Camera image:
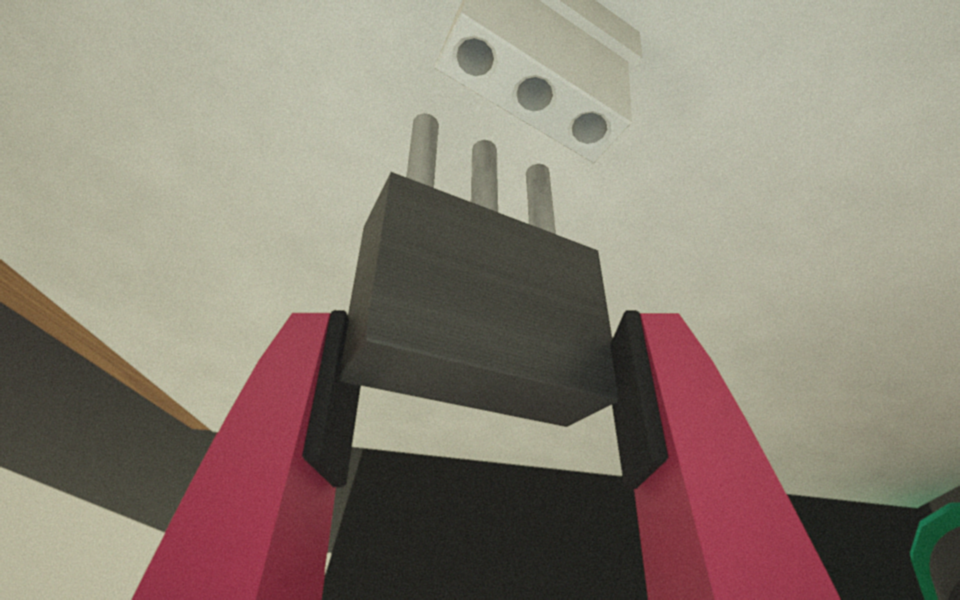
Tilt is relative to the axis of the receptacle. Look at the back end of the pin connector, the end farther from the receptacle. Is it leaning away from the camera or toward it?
Away
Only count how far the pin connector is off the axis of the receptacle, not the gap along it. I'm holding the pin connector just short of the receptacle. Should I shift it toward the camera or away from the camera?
I should shift it toward the camera.
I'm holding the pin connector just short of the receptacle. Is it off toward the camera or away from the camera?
It's off away from the camera.
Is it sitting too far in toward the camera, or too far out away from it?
Too far out away from it
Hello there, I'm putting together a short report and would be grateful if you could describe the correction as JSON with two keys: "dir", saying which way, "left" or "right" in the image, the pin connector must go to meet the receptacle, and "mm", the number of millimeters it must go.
{"dir": "right", "mm": 7.0}
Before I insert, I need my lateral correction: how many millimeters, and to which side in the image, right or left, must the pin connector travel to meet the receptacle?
7.0 mm, right
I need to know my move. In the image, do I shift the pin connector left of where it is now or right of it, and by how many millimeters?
Right of it, 7.0 mm
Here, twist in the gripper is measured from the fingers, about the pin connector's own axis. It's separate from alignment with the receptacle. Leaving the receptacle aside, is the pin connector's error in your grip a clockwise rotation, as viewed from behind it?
Yes
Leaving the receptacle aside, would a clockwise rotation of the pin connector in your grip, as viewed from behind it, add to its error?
Yes
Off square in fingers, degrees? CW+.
+28°
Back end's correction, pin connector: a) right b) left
b
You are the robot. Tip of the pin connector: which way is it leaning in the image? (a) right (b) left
b
